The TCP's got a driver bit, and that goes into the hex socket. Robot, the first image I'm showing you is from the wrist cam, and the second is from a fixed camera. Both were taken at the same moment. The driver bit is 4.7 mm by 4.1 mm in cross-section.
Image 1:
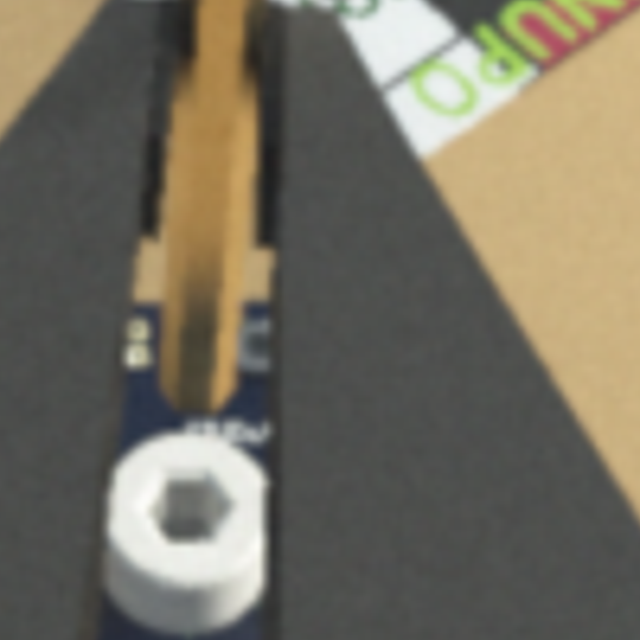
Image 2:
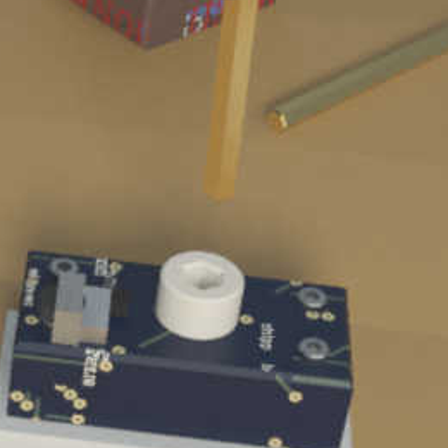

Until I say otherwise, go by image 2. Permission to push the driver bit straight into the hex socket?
No. Tilt the driver bit's upper end 2° right, pivoting on its lower end. Roll it 6° counterclockwise, as seen from its upper end. Then push it straight in.
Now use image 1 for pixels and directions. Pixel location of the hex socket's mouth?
x=186, y=506
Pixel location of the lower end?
x=196, y=387
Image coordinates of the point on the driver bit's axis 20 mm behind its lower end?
x=208, y=210
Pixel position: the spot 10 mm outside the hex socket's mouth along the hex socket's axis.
x=189, y=426
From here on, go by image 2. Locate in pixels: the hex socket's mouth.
x=202, y=275
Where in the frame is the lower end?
x=218, y=192
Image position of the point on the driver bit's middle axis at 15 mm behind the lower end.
x=230, y=96
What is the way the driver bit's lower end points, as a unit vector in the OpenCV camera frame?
[-0.05, 0.80, 0.60]
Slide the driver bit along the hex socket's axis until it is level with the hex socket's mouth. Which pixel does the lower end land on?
x=204, y=276
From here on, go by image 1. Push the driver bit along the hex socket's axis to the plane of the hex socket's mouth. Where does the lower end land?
x=190, y=503
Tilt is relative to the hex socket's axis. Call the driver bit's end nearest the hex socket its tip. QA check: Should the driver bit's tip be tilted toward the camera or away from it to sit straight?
The tip should be tilted 2° toward the camera.
